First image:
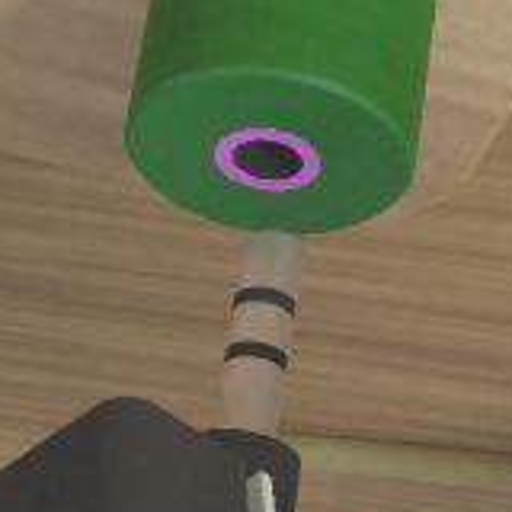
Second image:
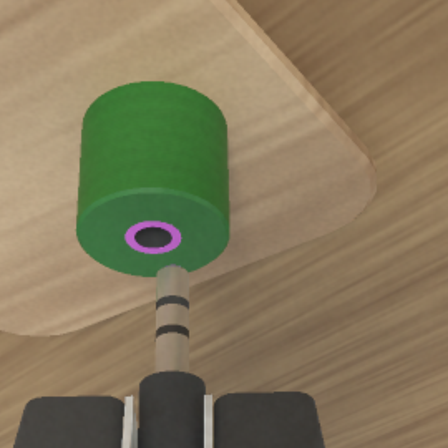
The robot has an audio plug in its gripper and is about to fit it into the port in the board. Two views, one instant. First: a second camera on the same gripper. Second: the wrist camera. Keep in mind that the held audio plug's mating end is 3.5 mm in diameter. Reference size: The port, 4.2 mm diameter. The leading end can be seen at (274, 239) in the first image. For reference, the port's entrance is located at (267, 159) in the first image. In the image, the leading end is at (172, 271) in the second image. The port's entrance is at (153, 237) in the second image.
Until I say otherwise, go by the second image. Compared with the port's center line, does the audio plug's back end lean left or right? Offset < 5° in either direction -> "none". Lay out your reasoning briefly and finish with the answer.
Leading end at (172, 271)
10 mm back along its center line: (172, 352)
If it were straight, that would be at (172, 352)
The difference has a component of 0.0 px left
At about 9.69 px/mm, that's 0.0 / 9.69 = 0.0 mm
Its back end leans asin(0.0 / 10) = 0° that way
Answer: none

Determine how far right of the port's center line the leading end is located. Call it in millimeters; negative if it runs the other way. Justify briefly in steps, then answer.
Leading end at (172, 271), port at (153, 237)
Gap along the axis ≈ 4.1 mm
Pushed straight in, it lands at (173, 240)
Its miss has a component of 19.7 px right
Scale that way ≈ 9.15 px/mm
Offset = 19.7 / 9.15 = 2.2 mm
Answer: 2.2

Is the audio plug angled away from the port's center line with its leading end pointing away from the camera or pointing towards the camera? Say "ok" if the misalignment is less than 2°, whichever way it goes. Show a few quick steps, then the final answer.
If it were straight, the audio plug would be seen about 57° from end-on
It's seen about 57° from end-on
Its back end leans 57 - 57 = 0°
Answer: ok
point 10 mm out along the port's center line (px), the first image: (242, 309)
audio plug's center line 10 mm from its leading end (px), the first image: (250, 392)
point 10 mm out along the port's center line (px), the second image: (152, 315)
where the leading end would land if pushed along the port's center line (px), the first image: (284, 180)

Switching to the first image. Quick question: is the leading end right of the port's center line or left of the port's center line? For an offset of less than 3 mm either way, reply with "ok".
ok
